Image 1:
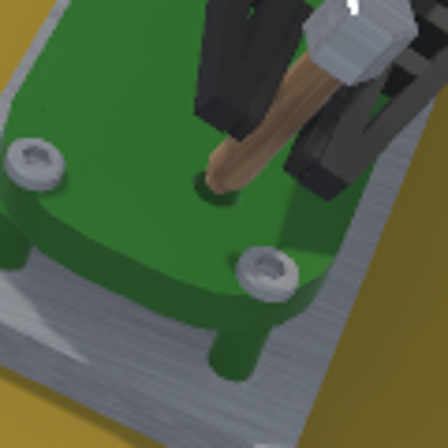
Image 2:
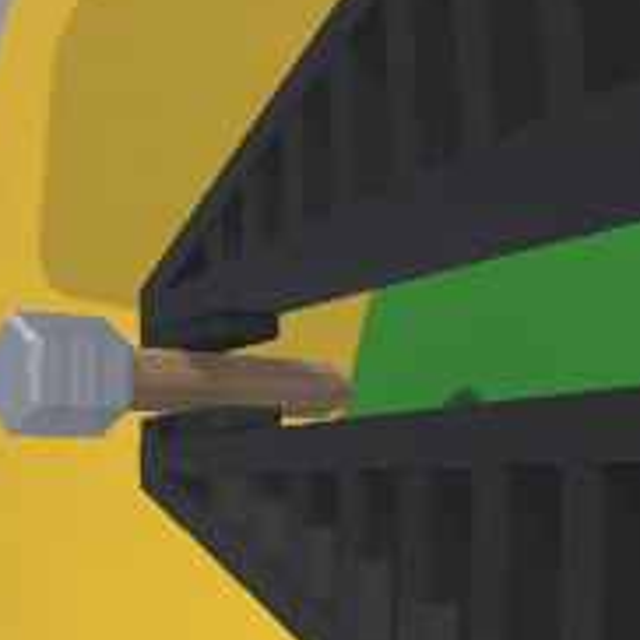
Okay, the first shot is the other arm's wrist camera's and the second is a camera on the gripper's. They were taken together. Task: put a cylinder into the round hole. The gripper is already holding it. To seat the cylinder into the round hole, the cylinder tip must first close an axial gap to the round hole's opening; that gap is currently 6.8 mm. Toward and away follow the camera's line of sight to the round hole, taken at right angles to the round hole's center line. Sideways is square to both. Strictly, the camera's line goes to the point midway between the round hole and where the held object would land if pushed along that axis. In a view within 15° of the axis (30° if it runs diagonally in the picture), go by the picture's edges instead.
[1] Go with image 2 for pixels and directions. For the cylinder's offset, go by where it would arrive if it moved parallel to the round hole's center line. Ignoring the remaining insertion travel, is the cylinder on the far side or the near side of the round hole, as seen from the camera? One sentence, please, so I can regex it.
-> It is on the far side.
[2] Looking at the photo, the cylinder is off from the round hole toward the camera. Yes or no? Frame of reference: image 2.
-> No
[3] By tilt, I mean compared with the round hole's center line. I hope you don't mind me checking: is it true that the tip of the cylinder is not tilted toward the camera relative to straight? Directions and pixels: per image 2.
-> Yes
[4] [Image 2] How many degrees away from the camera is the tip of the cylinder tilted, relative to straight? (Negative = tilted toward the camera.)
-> 7°
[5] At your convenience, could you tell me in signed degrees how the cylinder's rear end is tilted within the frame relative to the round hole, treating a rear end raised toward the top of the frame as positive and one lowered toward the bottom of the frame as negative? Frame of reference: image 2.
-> -14°
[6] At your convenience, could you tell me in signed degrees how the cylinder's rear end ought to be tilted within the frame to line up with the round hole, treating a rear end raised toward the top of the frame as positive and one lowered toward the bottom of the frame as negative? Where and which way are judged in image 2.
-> +14°
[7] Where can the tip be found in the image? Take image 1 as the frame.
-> [215, 184]
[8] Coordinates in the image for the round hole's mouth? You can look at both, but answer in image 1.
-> [218, 187]
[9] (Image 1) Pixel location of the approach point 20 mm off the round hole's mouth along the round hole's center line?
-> [269, 54]
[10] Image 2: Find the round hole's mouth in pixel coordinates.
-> [459, 419]
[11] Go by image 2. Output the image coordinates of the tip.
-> [343, 391]
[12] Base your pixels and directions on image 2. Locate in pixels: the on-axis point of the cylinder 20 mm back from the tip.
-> [138, 379]
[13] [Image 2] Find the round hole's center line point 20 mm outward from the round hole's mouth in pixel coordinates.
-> [271, 333]
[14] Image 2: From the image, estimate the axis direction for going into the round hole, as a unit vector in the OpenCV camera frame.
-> [0.84, 0.27, 0.47]
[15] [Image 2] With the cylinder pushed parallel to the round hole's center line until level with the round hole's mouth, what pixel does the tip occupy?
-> [402, 417]
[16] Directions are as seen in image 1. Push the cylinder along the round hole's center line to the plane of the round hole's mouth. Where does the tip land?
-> [198, 228]
